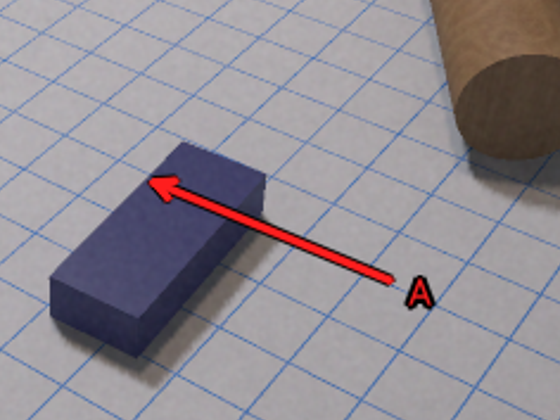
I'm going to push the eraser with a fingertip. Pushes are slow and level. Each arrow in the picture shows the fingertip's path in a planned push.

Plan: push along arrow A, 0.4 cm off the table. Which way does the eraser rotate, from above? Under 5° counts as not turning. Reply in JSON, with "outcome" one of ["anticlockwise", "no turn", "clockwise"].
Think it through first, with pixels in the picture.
The push goes from [389, 280] to [154, 182].
In the picture, it goes mostly left.
The center of mass is at [161, 243].
The push's line passes above the center of mass.
Pushing left, above the center of mass, turns it counterclockwise.
Answer: {"outcome": "anticlockwise"}
